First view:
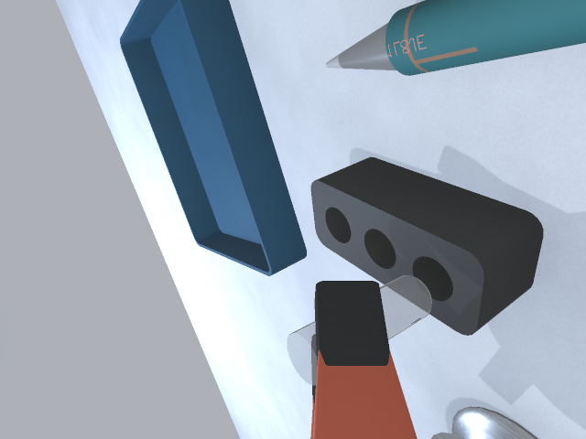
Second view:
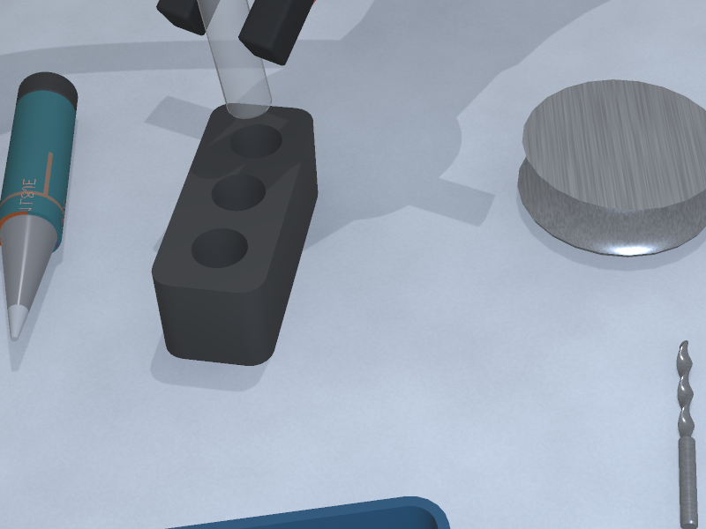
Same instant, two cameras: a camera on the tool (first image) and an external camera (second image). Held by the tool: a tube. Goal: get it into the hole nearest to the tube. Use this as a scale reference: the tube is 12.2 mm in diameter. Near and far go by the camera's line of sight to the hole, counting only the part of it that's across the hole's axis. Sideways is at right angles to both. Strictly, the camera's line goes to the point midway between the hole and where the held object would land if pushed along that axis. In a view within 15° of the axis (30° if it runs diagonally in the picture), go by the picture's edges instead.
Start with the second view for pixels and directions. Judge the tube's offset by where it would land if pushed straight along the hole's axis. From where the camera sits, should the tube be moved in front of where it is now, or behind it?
in front
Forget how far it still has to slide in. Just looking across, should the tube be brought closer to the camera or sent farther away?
closer
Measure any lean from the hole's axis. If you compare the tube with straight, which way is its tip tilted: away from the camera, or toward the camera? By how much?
Toward the camera, 5 degrees
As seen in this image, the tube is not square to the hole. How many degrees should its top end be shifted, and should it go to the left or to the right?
7 degrees, to the right
